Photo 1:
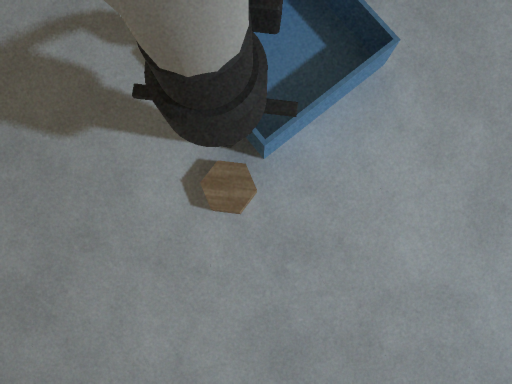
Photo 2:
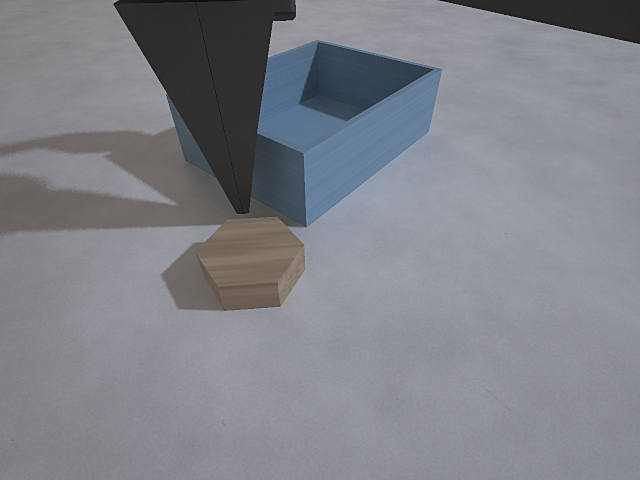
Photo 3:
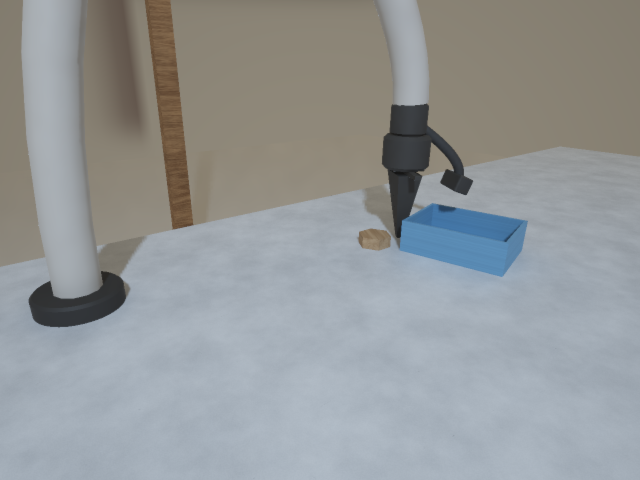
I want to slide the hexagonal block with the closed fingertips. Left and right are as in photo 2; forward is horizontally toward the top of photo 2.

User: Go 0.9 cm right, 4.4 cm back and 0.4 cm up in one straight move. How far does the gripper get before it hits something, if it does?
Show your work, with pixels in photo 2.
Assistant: Path of the gripper's tip: [243, 210] to [248, 264]
Height above the table: 0.7 cm to 1.1 cm
After 1.5 cm, a finger hits the hexagonal block at [242, 219].
Answer: About 1.5 cm
